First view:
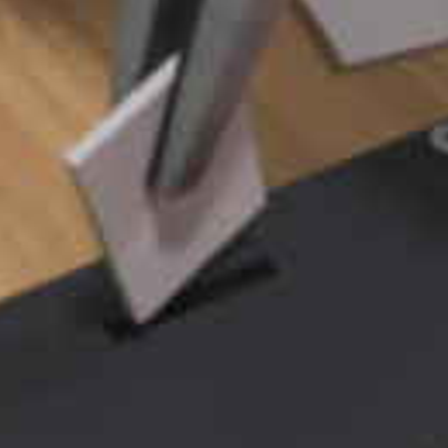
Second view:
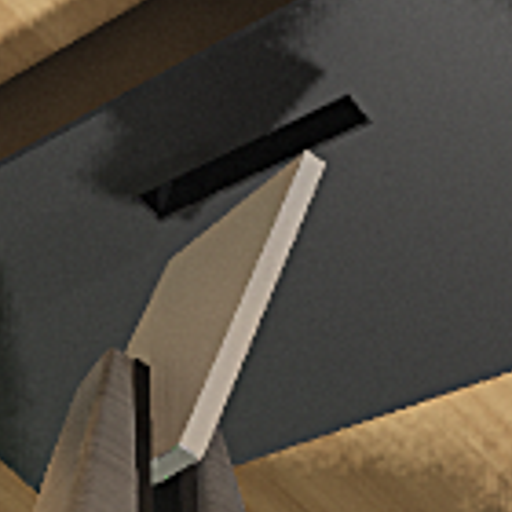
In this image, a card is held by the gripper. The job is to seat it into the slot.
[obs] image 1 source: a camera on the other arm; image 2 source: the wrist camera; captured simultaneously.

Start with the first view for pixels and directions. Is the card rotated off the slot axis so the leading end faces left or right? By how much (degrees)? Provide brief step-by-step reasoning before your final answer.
Leading end at (199, 258)
30 mm back along its center line: (151, 101)
If it were straight, that would be at (198, 81)
The difference has a component of 46.5 px left
At about 9.21 px/mm, that's 46.5 / 9.21 = 5.0 mm
Its back end leans asin(5.0 / 30) = 10° that way, so its leading end points right
Answer: Right, 10 degrees
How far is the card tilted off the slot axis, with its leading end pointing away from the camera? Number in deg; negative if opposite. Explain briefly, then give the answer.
If it were straight, the card would be seen about 40° from end-on
It's seen about 36° from end-on
Its back end leans 40 - 36 = 4° towards the camera, so its leading end points away from the camera
Answer: 4
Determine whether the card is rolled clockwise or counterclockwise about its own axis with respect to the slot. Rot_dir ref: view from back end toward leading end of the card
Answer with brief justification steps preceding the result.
Across its leading end, its midline runs from (135, 320) to (260, 199)
Matched to the slot, that would run from (119, 303) to (277, 214)
So it's rolled about 17° counterclockwise
Answer: Counterclockwise
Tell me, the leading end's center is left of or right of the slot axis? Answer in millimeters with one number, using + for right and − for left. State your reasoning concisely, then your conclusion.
Leading end at (199, 258), slot at (192, 297)
Gap along the axis ≈ 7.8 mm
Pushed straight in, it lands at (199, 295)
Its miss has a component of 6.5 px right
Scale that way ≈ 7.35 px/mm
Offset = 6.5 / 7.35 = 0.9 mm
Answer: 0.9
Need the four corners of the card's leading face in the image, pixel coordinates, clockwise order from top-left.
(129, 316), (254, 195), (266, 202), (140, 325)
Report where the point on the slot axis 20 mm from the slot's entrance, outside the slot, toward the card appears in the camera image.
(191, 195)
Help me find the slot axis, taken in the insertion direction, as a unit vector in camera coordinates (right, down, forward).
[-0.03, 0.56, 0.83]
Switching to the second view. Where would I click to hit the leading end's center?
(243, 213)
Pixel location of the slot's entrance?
(248, 162)
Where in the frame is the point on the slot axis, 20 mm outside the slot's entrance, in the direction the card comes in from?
(209, 307)
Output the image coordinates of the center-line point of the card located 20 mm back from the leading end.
(167, 380)
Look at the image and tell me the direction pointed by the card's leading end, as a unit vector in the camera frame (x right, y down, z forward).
[0.36, -0.72, 0.59]
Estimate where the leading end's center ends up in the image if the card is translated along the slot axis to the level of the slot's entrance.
(257, 160)
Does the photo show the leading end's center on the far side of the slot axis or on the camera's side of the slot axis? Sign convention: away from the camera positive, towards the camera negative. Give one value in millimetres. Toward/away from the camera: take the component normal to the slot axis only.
-0.5
